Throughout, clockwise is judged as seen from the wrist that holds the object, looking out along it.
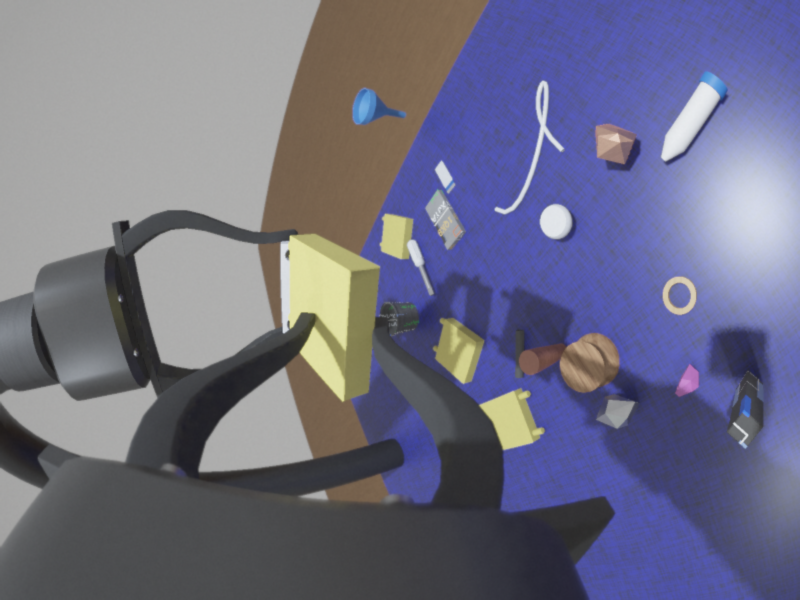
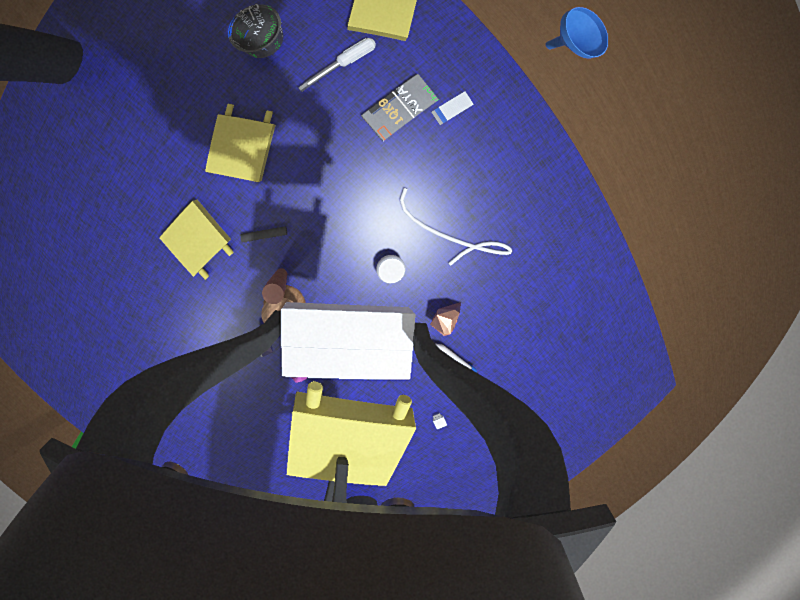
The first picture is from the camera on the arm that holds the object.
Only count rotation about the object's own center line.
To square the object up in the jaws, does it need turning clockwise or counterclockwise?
counterclockwise
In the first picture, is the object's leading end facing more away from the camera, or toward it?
away
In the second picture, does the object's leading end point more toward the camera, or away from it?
toward
